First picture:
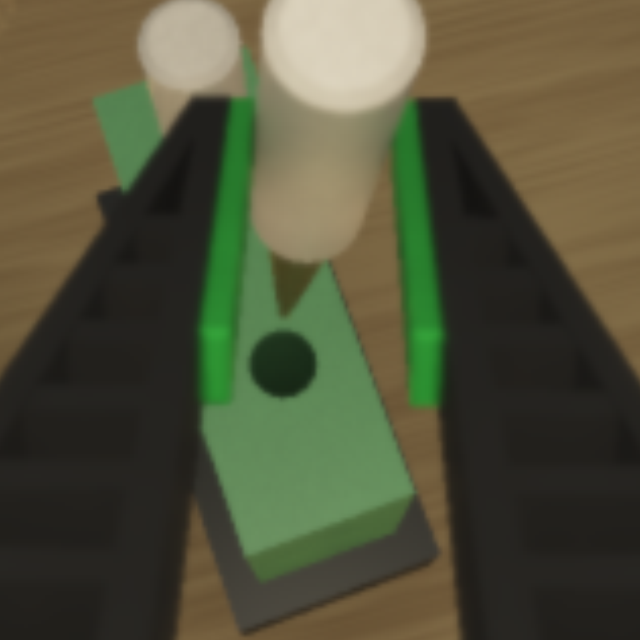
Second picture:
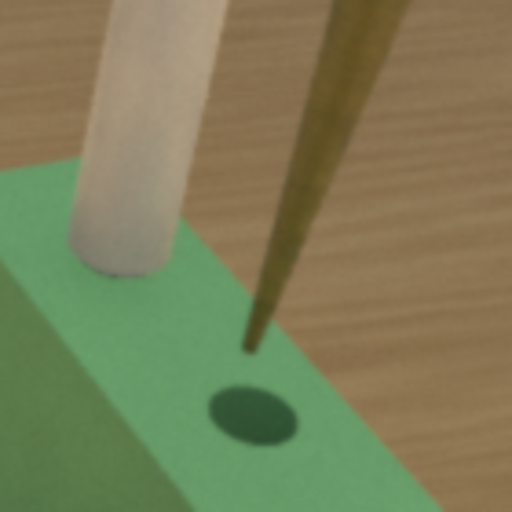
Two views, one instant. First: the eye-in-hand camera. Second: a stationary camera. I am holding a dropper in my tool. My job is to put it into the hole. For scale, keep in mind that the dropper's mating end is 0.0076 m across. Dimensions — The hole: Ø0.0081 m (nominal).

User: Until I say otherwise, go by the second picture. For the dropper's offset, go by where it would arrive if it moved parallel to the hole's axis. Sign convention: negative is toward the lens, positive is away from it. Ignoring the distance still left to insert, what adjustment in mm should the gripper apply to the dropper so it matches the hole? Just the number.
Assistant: -5.2
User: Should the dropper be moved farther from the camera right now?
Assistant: No
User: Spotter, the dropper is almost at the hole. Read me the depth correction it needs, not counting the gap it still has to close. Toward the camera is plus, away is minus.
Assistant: +5.2 mm
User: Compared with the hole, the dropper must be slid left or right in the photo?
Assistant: Right
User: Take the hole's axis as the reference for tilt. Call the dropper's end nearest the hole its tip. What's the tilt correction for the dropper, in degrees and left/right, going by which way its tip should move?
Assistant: 4° right
